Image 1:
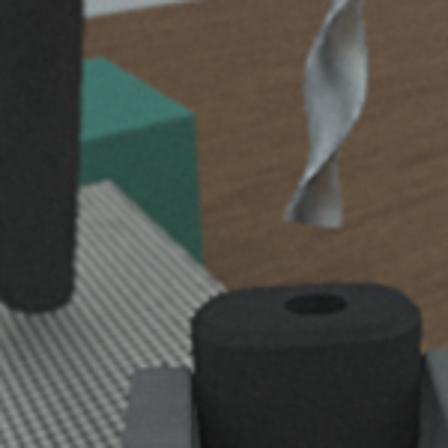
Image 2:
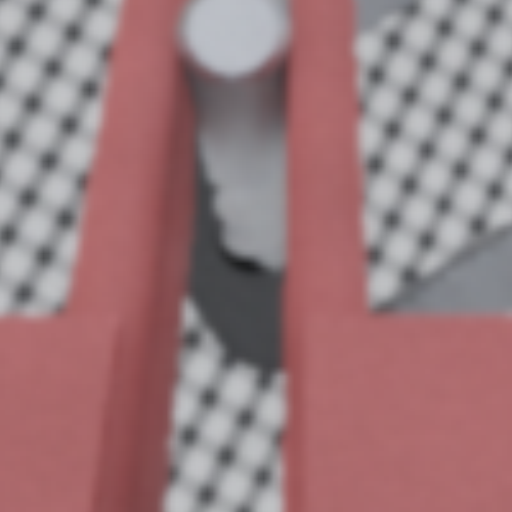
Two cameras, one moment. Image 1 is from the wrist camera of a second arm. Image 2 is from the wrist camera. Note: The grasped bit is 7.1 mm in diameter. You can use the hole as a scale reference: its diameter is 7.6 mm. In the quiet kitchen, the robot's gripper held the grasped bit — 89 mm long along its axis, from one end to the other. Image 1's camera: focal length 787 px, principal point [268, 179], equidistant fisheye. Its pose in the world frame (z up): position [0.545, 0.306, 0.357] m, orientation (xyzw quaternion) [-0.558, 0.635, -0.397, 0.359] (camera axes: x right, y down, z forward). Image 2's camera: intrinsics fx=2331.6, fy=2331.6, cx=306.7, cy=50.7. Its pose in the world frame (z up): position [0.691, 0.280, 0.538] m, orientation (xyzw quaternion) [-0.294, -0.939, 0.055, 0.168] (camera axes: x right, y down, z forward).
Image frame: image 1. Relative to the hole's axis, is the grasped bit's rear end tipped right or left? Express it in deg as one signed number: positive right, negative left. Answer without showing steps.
11
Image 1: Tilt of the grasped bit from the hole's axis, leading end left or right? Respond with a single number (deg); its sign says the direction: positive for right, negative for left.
-11
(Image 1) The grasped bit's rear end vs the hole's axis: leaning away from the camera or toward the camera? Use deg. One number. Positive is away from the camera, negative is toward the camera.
0
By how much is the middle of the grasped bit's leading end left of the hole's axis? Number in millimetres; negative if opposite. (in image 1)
0.1
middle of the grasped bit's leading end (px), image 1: [313, 221]
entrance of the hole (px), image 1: [316, 304]
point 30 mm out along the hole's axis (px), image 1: [307, 45]
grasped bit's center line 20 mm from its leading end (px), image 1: [340, 47]
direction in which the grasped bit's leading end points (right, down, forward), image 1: [-0.14, 0.97, 0.20]
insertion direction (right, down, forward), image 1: [0.04, 0.98, 0.19]
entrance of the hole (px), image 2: [253, 236]
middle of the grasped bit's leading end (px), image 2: [259, 239]
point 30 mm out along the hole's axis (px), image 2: [272, 243]
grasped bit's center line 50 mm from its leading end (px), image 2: [247, 145]
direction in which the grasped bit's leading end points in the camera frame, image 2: [0.00, 0.23, 0.97]
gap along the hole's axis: 10.0 mm
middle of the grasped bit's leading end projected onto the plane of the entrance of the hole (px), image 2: [253, 237]
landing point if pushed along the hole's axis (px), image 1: [315, 304]
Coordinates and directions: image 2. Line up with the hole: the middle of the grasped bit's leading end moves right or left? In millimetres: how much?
0.0 mm
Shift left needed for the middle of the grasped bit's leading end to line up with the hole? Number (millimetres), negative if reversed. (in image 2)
0.0
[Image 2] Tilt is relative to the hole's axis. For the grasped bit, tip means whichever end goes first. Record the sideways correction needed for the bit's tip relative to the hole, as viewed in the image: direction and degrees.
Left, 5°
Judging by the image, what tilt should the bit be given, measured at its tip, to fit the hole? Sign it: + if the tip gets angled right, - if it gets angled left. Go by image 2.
-5°
